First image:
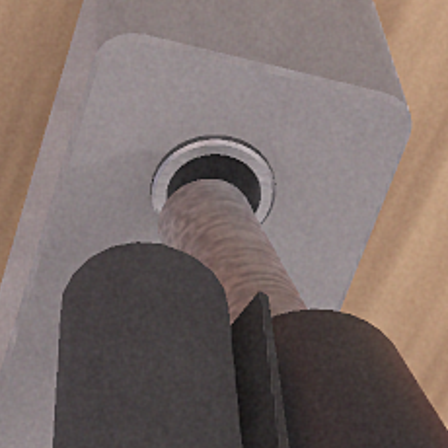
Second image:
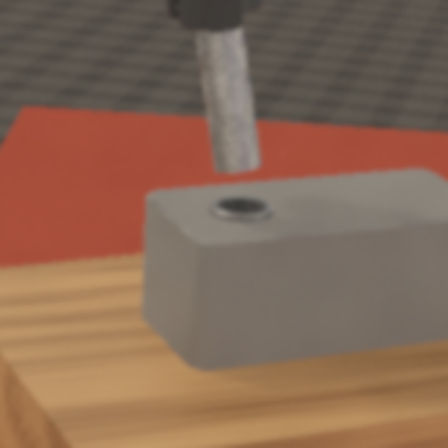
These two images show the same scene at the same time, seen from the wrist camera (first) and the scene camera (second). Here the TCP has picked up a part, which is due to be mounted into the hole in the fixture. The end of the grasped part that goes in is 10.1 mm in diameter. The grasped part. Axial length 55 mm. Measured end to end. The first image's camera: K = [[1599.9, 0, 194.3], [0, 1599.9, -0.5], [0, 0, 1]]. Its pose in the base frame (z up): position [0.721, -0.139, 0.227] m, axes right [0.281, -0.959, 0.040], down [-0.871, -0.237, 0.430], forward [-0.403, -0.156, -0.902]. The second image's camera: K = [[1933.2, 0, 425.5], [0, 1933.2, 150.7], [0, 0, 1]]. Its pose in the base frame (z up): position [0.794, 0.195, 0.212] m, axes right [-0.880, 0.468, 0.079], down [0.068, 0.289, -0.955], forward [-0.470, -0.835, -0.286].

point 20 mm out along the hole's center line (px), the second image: (246, 118)
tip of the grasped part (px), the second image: (237, 167)
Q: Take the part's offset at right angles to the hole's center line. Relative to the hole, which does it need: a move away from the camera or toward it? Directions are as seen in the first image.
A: away
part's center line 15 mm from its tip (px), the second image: (228, 99)
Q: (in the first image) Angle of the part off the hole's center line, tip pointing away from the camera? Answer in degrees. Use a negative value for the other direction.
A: 4.2
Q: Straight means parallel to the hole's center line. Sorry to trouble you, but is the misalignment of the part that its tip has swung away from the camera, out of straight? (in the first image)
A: Yes
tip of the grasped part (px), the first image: (204, 222)
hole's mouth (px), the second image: (241, 205)
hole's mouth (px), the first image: (213, 195)
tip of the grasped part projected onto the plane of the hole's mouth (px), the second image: (235, 209)
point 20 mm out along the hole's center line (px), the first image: (224, 303)
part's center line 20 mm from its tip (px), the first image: (253, 322)
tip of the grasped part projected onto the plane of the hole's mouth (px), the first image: (200, 173)
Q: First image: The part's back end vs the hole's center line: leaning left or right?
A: right
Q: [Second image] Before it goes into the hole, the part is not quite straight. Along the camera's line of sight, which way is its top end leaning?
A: Away from the camera
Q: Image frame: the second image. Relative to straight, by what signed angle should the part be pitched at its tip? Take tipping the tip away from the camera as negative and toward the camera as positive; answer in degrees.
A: -5.0°
